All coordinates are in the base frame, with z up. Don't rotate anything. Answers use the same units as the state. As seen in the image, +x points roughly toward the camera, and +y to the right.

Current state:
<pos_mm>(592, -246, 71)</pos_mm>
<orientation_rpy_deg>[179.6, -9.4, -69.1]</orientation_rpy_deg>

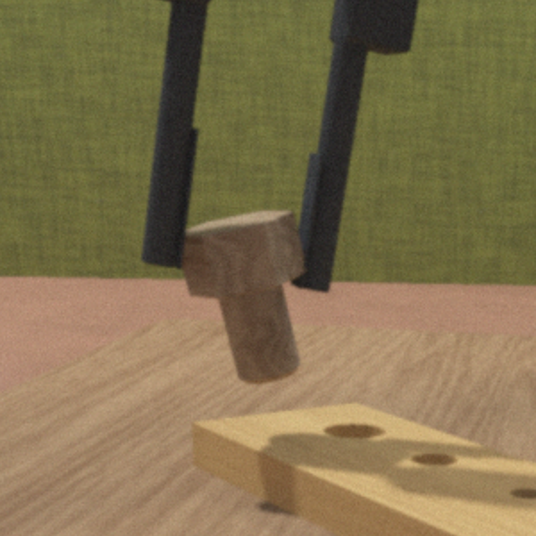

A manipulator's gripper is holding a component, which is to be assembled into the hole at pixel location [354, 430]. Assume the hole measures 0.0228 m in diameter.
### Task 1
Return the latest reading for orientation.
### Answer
[179.6, -9.4, -69.1]
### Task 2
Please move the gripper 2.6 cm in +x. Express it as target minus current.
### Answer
(26, 0, 0)
